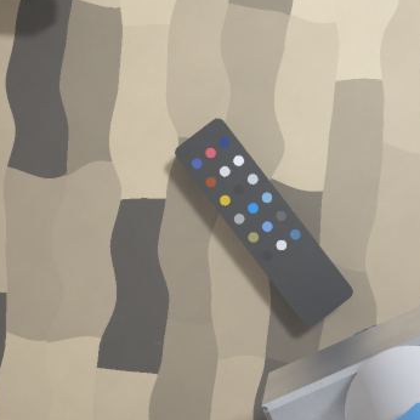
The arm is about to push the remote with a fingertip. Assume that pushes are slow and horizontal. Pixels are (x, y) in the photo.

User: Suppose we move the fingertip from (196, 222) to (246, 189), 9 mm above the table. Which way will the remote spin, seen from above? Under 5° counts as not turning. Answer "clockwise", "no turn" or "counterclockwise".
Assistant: clockwise
